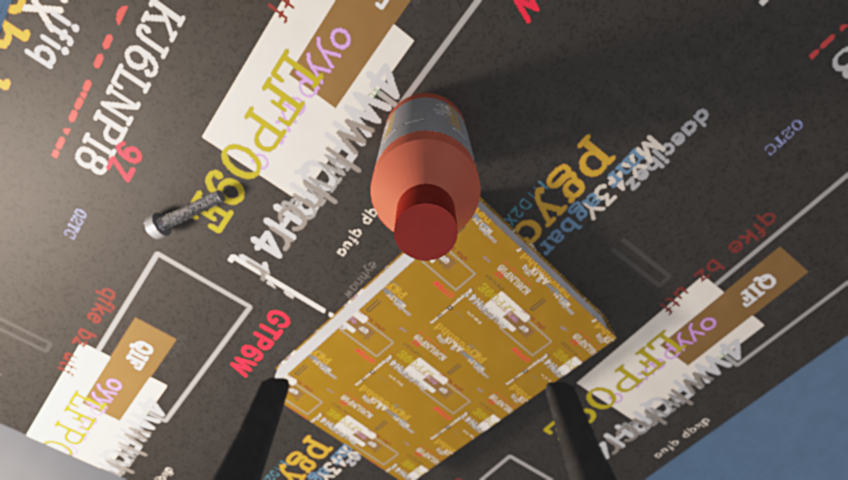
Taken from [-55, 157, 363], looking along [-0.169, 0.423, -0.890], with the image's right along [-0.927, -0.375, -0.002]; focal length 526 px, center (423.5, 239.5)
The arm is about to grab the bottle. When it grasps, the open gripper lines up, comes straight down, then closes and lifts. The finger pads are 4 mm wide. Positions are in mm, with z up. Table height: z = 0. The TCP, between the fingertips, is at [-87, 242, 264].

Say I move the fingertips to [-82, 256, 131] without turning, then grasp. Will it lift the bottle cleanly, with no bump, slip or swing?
Yes
